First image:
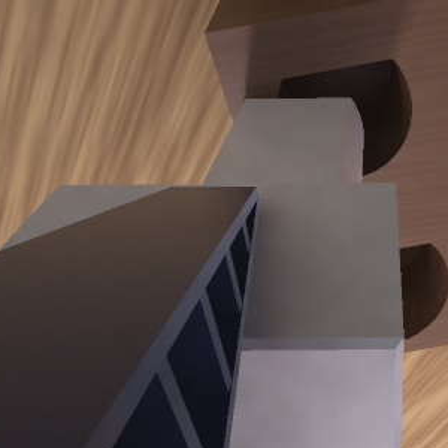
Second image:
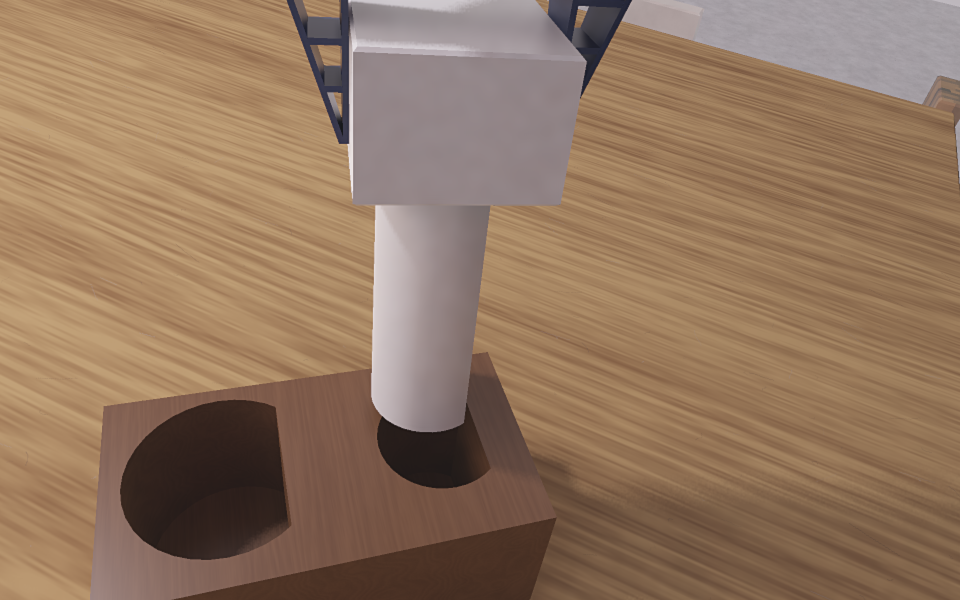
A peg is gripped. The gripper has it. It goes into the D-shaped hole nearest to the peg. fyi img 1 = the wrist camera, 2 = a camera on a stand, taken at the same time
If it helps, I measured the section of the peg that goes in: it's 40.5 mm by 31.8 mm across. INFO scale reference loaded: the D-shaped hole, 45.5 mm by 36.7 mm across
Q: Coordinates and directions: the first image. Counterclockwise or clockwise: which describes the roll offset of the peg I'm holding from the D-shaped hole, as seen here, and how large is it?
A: Clockwise, 7.5°.
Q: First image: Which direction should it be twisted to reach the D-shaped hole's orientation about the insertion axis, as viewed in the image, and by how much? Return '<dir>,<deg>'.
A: counterclockwise,7.5
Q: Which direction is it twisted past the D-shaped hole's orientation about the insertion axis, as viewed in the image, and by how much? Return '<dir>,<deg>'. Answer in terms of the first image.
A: clockwise,7.5
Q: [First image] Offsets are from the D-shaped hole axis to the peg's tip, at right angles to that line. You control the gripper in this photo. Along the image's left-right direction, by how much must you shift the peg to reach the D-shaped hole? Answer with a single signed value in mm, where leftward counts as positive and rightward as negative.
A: -14.7 mm
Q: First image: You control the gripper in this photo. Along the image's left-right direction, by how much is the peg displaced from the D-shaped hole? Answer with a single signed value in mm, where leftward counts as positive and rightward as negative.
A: +14.7 mm
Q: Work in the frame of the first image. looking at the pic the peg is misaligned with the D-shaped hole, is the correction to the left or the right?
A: to the right
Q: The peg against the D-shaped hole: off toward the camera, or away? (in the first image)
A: away
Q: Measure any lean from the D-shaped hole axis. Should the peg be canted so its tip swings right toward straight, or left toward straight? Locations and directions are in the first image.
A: Left
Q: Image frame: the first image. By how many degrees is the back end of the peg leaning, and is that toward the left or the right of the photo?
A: 6.1°, toward the left.
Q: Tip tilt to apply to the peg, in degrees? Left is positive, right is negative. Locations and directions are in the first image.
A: +6.1°
